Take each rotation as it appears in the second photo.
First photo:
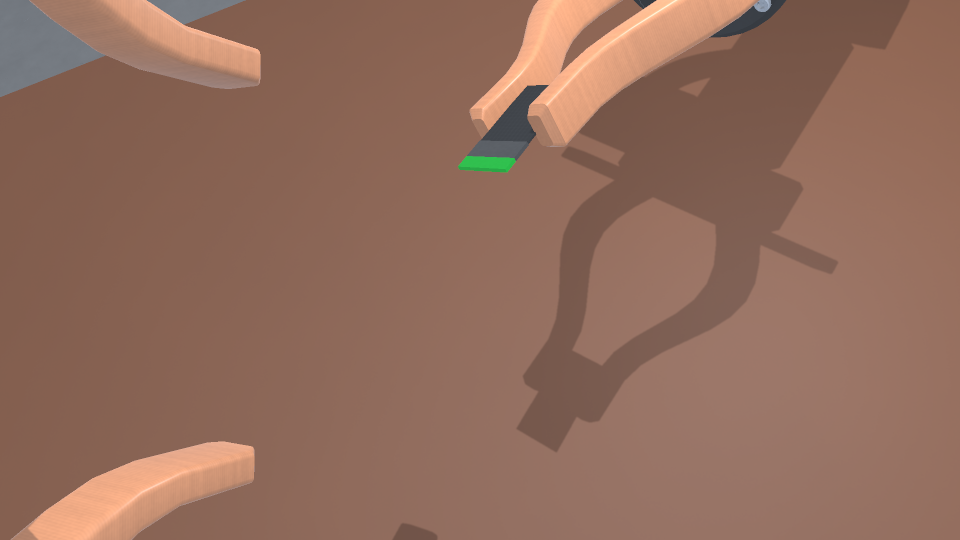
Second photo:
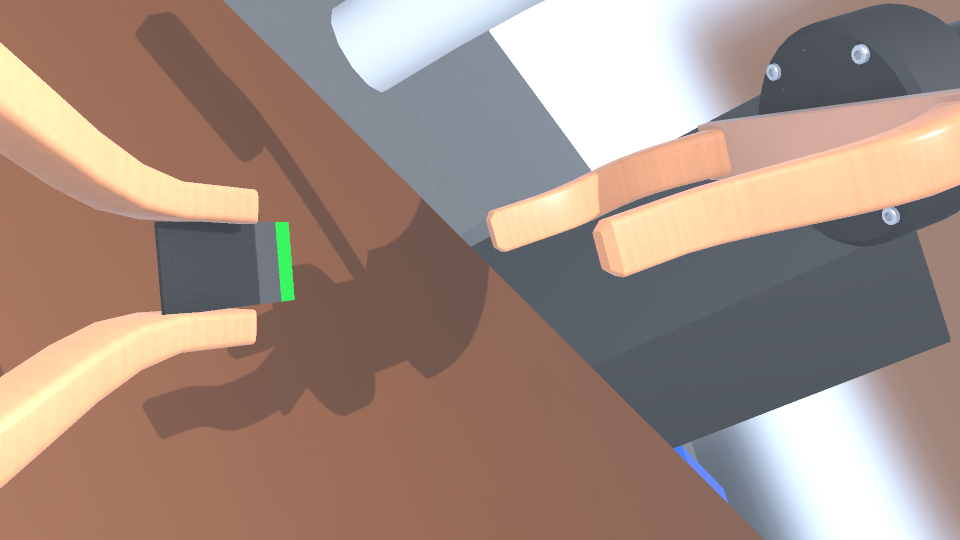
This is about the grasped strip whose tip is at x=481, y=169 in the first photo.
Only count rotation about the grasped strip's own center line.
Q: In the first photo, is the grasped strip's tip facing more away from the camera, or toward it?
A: toward
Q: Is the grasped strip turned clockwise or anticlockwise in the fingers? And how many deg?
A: 5° anticlockwise
